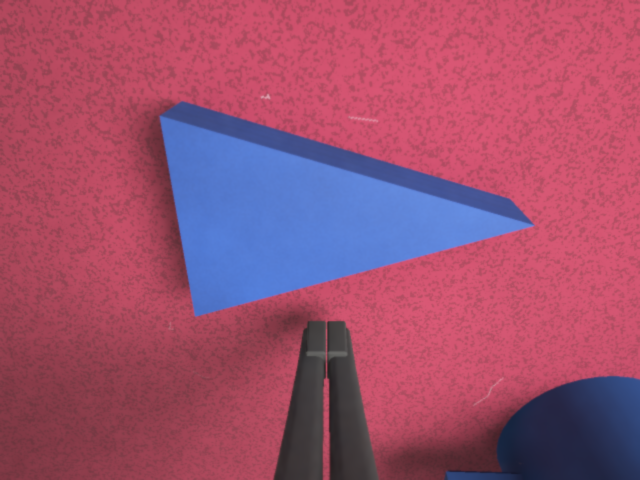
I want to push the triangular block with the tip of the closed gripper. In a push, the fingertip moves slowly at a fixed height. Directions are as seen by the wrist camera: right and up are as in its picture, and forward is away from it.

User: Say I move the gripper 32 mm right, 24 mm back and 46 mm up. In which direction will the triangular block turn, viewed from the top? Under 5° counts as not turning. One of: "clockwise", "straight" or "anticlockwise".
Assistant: anticlockwise

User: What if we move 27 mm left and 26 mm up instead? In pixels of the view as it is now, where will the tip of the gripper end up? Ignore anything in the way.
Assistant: (242, 254)

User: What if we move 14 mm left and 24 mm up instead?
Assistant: (282, 259)

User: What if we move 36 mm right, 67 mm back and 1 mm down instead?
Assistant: (536, 415)

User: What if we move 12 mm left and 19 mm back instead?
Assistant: (286, 347)

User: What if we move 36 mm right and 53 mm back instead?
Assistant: (505, 386)

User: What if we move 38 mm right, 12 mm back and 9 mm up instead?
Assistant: (453, 311)

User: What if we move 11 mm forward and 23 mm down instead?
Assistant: (326, 392)
